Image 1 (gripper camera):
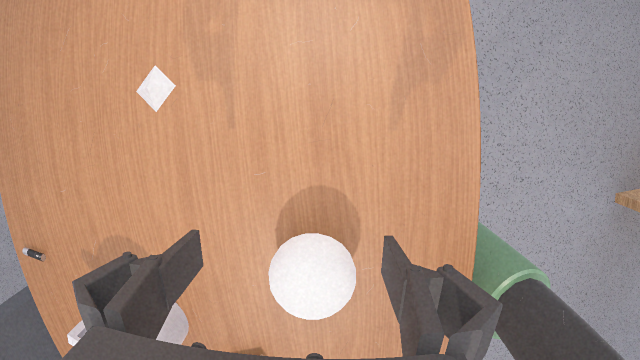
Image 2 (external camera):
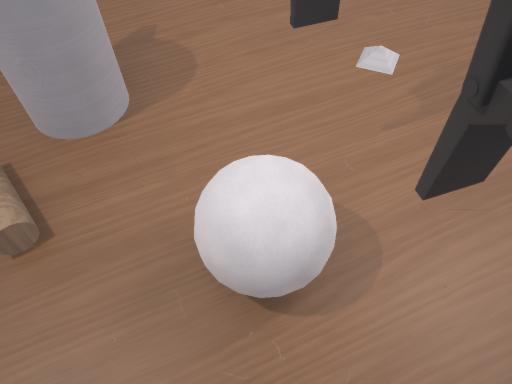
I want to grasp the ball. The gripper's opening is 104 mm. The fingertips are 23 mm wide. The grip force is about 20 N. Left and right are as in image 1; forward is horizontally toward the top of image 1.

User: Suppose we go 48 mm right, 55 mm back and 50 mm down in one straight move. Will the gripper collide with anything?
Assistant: Yes
